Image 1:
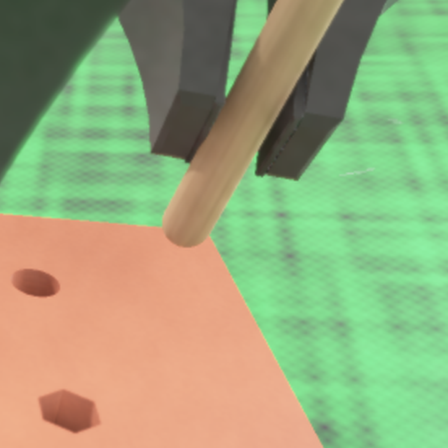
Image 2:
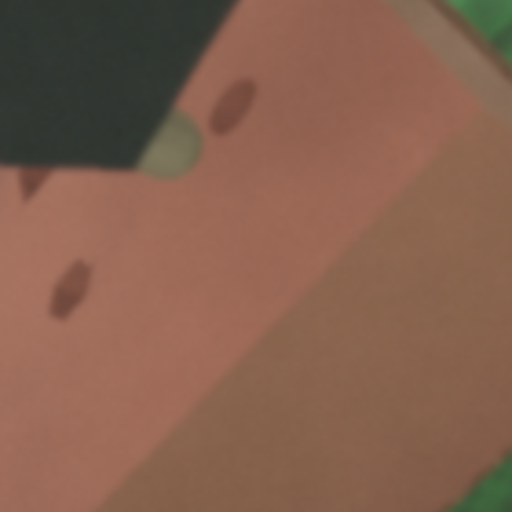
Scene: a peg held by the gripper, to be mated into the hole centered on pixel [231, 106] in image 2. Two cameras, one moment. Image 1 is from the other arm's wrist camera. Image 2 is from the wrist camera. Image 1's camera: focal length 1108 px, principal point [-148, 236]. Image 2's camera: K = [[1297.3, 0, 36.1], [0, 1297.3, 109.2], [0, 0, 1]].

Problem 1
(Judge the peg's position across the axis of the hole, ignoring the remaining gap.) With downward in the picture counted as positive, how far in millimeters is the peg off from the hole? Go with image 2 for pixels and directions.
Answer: +5 mm
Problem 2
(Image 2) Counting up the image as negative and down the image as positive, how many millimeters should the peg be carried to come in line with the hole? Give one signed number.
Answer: -5 mm
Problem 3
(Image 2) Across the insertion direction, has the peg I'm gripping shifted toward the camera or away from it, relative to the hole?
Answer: It has shifted toward the camera.
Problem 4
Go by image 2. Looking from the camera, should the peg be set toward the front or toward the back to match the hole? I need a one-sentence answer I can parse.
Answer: It should be set toward the back.
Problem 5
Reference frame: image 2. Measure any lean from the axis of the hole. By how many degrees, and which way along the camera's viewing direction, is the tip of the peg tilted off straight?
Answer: 7° away from the camera
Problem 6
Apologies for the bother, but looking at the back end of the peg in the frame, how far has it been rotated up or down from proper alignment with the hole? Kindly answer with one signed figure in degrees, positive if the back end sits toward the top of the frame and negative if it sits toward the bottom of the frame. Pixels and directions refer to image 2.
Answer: -7°
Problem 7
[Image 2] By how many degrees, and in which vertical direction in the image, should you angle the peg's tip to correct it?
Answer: 7° down
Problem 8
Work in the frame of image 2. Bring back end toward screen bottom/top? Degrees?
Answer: Toward screen top, 7°
